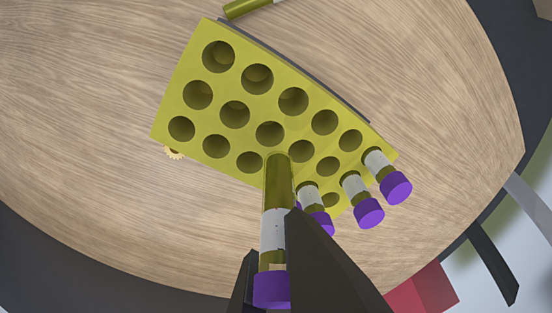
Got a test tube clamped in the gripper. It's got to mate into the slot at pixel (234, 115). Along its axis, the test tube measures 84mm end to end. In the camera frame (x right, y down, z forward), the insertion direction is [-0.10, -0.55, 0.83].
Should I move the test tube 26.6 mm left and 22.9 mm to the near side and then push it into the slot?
Not yet. Tilt the test tube's back end 5.7° right and 8.2° to the near side, pivoting on its tip. Then make that move, and slide it straight in.
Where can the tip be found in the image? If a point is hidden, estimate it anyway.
[278, 160]
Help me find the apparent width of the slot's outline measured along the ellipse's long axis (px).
31 px
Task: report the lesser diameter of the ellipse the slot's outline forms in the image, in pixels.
29 px
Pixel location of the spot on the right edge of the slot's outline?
[250, 114]
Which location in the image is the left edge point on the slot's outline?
[219, 115]
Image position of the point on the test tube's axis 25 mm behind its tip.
[278, 191]
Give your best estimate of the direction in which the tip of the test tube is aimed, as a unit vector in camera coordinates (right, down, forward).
[0.00, -0.66, 0.75]
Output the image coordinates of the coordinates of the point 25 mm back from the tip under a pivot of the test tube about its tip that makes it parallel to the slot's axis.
[283, 187]
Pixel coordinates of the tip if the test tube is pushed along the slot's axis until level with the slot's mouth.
[275, 143]
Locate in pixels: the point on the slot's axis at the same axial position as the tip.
[232, 129]
